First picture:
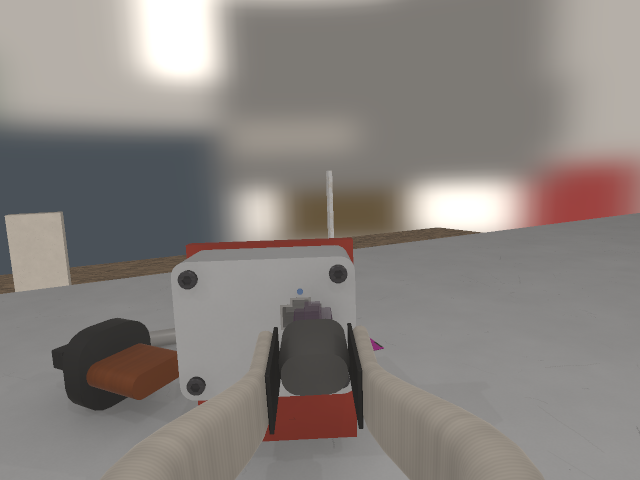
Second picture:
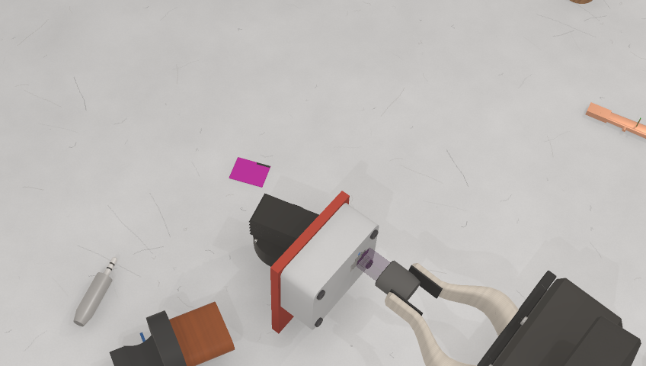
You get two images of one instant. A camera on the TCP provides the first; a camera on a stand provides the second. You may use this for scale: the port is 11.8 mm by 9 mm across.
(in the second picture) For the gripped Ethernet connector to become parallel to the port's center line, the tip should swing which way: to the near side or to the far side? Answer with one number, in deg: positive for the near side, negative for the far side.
-3
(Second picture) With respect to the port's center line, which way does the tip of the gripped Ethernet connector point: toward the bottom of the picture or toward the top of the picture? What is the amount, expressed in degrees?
1 deg up
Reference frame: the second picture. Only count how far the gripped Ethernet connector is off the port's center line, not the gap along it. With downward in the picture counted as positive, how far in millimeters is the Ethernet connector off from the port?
-3 mm
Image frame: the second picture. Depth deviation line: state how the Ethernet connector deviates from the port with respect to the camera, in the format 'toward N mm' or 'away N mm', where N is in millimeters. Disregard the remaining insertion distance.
away 2 mm
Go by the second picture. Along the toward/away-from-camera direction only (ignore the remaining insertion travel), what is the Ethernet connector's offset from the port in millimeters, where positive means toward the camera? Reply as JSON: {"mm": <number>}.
{"mm": -2}
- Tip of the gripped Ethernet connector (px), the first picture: (313, 317)
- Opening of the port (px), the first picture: (301, 316)
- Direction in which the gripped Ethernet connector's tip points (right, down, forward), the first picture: [-0.04, -0.18, 0.98]
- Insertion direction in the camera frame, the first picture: [-0.03, -0.13, 0.99]
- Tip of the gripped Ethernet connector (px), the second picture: (362, 256)
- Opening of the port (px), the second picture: (357, 260)
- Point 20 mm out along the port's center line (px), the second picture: (386, 281)
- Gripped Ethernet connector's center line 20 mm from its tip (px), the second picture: (391, 277)
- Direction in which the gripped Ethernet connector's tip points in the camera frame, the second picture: [-0.78, -0.57, 0.26]
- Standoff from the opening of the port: 1 mm
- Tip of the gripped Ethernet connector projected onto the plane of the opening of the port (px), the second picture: (362, 256)
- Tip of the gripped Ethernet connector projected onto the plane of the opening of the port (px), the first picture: (313, 316)
